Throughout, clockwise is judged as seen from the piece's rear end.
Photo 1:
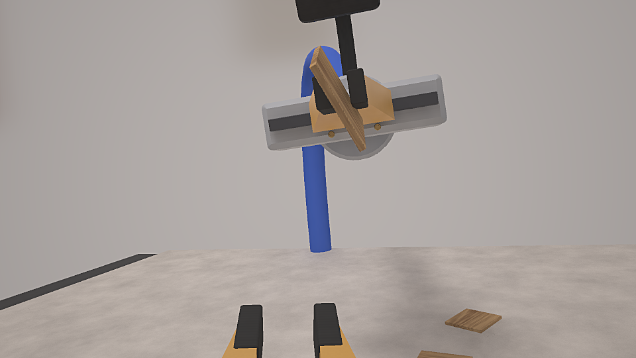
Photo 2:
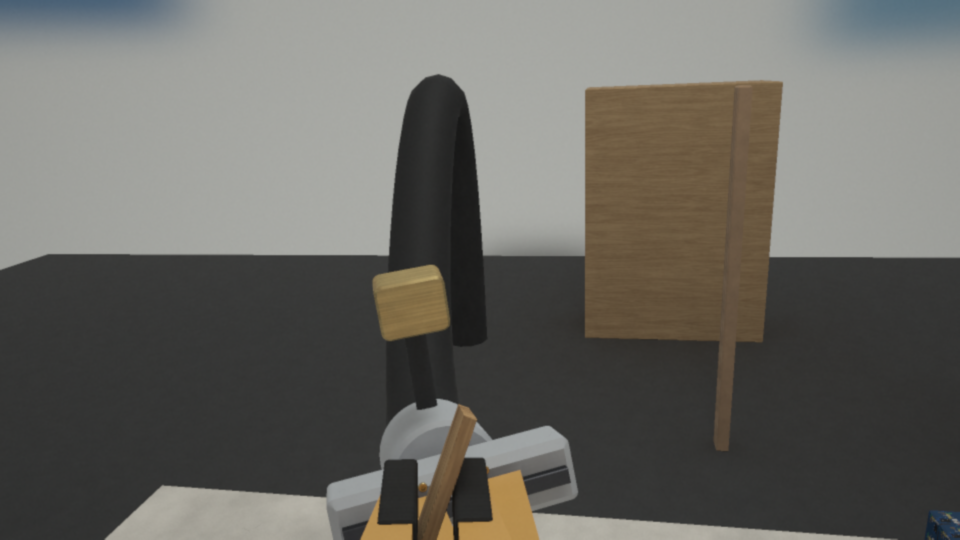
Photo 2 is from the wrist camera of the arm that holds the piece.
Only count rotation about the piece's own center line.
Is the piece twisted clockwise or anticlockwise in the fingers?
clockwise

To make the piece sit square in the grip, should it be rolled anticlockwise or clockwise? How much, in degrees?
anticlockwise, 20 degrees
